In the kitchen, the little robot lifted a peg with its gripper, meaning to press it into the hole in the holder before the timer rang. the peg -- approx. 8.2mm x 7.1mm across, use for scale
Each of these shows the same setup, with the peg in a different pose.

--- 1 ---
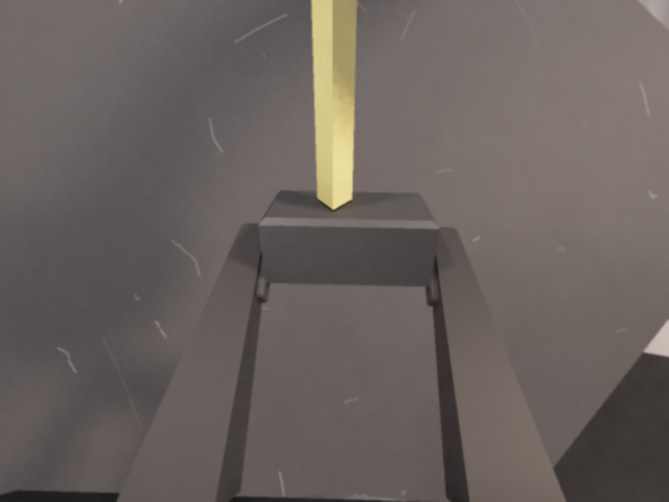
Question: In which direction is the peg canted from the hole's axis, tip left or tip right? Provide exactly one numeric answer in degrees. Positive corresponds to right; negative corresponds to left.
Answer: 0

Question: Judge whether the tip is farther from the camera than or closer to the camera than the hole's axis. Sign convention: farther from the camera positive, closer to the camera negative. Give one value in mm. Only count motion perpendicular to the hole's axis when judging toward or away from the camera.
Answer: 0.0

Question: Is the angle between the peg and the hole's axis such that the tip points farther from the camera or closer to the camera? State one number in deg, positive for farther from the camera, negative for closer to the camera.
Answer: 0

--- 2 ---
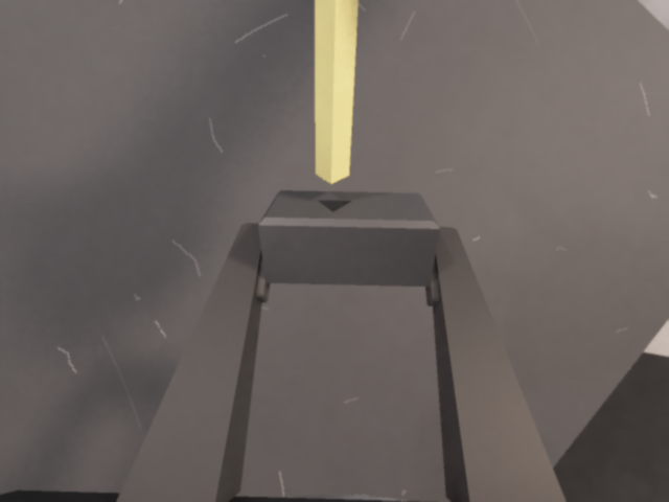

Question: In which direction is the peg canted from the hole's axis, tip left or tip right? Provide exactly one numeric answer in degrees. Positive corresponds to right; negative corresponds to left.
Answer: -2

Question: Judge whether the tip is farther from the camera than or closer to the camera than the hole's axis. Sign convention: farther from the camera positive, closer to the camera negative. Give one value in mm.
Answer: 4.9

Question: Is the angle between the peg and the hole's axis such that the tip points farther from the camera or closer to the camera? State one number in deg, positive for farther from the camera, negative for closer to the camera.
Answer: 1

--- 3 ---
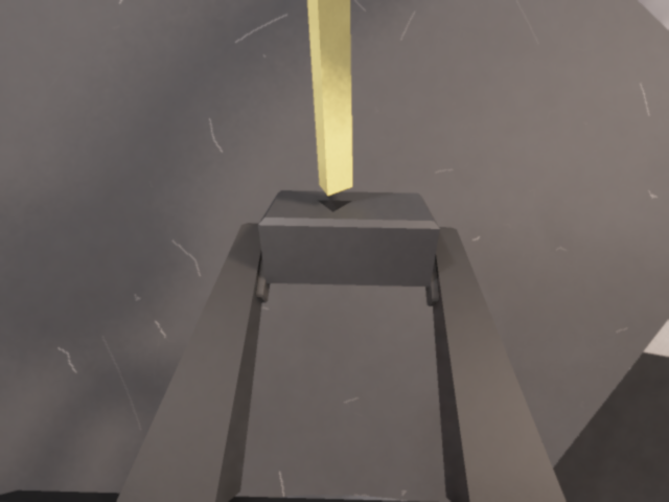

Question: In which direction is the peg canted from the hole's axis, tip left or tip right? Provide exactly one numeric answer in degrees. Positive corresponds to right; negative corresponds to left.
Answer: 2

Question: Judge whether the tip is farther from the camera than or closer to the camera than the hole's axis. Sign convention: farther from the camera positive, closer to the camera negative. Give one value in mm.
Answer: 2.3

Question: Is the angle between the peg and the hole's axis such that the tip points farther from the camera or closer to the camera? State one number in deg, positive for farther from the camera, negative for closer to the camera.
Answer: 0

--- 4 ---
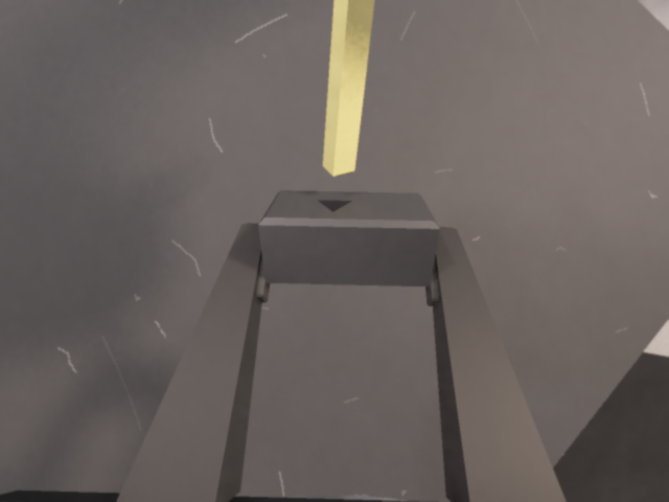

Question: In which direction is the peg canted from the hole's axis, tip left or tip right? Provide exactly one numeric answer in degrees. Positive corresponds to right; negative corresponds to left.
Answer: -5

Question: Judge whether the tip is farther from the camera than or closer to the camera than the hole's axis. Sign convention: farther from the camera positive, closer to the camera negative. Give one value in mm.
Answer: 8.7

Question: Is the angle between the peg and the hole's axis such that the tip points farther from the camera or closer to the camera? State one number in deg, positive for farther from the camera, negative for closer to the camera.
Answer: 1

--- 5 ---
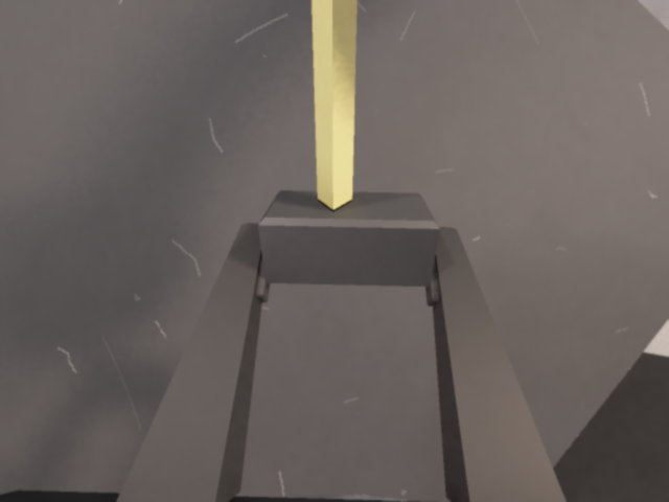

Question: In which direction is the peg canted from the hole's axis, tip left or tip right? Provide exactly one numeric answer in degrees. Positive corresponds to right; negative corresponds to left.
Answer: 0

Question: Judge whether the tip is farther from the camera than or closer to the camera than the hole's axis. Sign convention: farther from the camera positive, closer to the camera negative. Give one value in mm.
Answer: 0.0

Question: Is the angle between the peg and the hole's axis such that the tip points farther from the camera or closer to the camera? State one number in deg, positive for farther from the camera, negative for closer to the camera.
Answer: 0

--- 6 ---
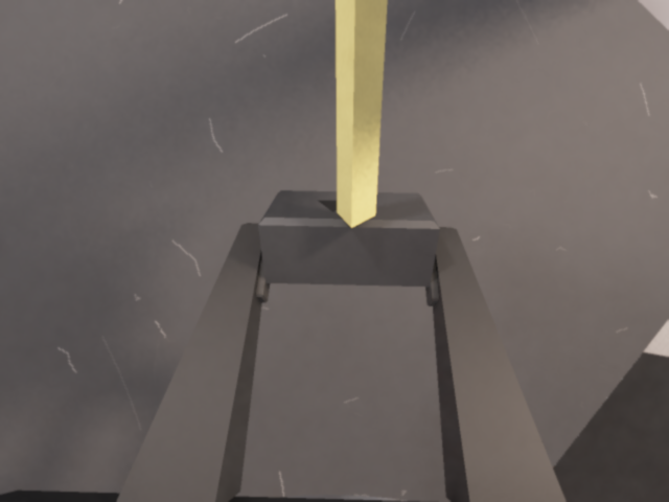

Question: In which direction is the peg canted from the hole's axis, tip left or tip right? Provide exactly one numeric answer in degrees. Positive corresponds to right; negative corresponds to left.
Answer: 1

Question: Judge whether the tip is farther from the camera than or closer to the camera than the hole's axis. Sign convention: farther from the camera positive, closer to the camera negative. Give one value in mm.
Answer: -9.5

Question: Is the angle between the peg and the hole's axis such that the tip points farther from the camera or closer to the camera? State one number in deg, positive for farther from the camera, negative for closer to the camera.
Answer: 0
